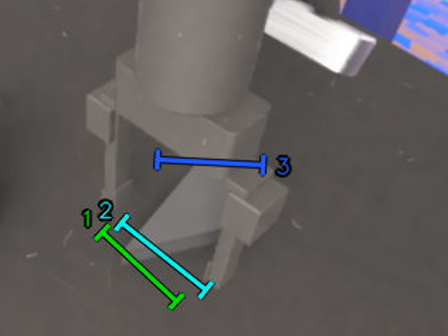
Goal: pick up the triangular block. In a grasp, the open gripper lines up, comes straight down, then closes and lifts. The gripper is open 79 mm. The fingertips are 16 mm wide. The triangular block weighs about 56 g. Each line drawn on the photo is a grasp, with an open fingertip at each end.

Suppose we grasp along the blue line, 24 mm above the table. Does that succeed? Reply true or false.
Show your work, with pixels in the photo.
Open fingertips: [157, 159] and [263, 165]
Way in: clear.
Between the pads: nothing. They close 8 mm short of it.
Answer: false
